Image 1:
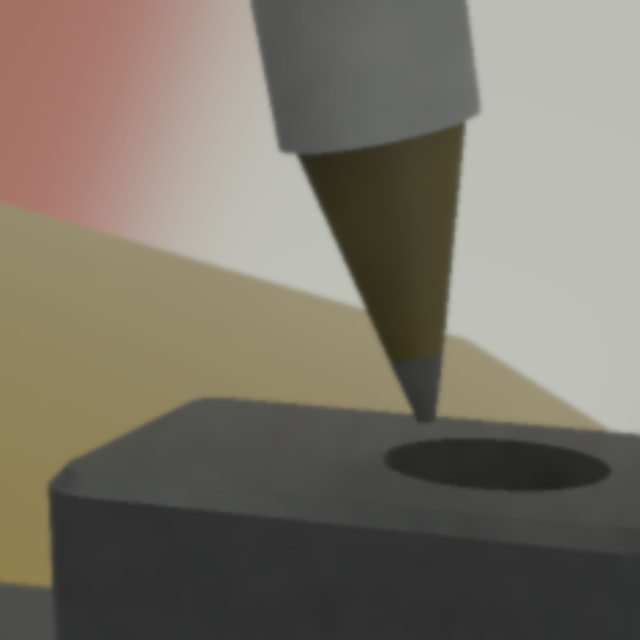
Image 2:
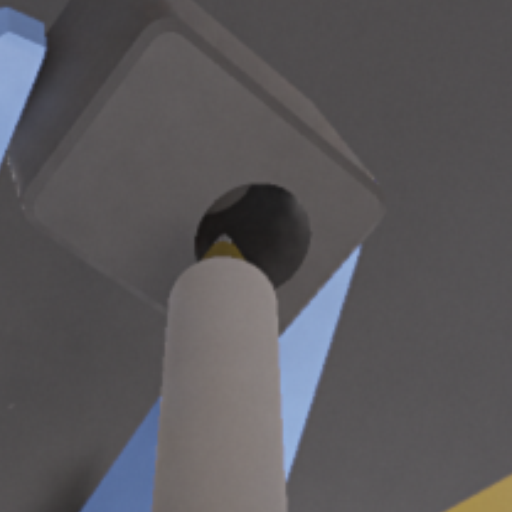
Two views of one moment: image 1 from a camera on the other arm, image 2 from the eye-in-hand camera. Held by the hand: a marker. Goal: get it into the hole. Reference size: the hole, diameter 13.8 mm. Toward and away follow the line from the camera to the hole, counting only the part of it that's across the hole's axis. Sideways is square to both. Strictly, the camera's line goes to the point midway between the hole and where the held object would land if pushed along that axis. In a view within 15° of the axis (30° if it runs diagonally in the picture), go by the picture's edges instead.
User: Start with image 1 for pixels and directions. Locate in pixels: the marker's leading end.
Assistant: x=426, y=420
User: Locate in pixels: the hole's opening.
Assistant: x=496, y=462
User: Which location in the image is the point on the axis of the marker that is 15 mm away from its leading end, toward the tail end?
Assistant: x=384, y=158
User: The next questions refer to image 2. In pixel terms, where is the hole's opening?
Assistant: x=252, y=241
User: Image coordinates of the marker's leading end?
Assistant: x=224, y=239
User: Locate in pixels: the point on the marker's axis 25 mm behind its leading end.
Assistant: x=222, y=347
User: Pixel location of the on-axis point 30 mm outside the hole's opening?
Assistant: x=328, y=368
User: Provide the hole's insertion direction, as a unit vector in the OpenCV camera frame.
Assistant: [-0.22, -0.62, 0.75]
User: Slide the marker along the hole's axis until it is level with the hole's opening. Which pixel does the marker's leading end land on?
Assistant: x=219, y=230
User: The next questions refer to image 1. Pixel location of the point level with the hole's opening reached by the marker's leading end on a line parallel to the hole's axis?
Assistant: x=424, y=461
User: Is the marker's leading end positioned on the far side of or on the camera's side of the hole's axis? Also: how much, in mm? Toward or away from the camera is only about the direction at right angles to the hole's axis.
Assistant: 1 mm to the camera's side
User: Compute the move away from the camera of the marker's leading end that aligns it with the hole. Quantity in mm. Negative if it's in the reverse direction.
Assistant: 1
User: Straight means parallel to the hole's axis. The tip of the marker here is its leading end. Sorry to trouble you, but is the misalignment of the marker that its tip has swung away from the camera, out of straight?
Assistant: Yes
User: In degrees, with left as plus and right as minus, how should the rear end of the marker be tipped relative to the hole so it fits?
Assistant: -12°
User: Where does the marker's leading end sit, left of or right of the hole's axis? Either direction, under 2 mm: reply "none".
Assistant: Left
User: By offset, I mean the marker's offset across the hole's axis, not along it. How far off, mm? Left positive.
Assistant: 4 mm
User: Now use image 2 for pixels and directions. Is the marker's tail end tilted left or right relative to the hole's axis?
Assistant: Left
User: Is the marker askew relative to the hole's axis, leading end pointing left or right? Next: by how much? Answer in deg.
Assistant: 12 deg right
